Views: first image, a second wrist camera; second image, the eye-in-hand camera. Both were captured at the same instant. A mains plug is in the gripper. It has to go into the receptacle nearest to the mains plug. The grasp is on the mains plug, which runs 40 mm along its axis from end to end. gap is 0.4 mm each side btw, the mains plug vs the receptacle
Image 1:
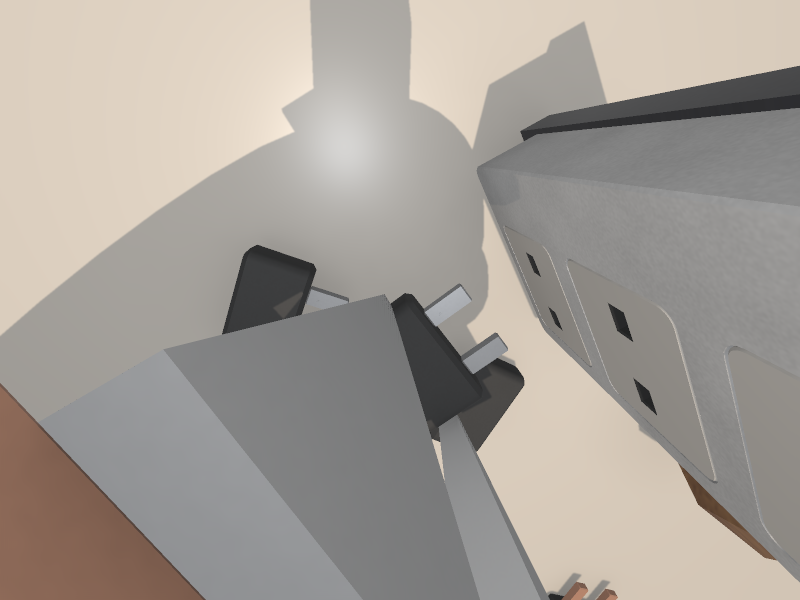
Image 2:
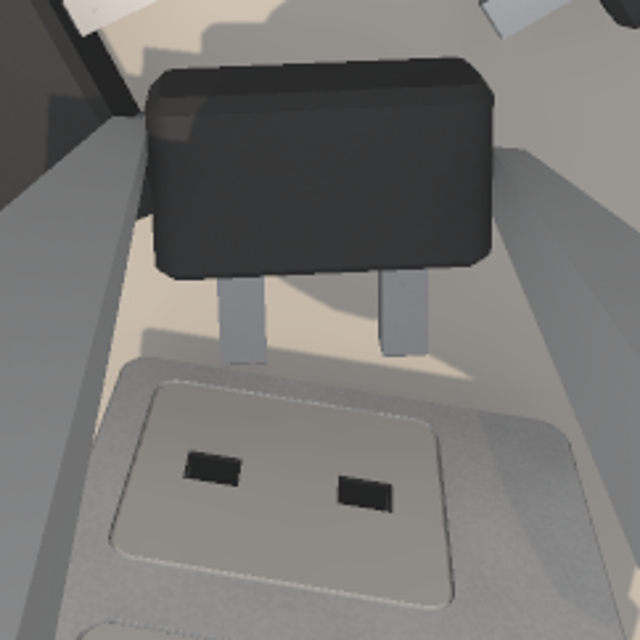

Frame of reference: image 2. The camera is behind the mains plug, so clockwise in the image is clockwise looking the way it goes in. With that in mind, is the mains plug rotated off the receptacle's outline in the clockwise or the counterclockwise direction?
It's rotated off in the counterclockwise direction.
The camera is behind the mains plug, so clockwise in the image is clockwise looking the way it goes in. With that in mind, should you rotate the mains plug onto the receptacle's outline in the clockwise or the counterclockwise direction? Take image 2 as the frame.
Rotate it in the clockwise direction.
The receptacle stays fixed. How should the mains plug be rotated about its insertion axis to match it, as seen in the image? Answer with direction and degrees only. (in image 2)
clockwise 7 degrees
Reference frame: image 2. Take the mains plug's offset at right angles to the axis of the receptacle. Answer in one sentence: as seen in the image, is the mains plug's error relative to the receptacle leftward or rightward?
Its error is rightward.
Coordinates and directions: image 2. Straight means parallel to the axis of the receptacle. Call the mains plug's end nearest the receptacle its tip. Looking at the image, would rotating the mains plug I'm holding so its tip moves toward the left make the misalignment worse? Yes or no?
No
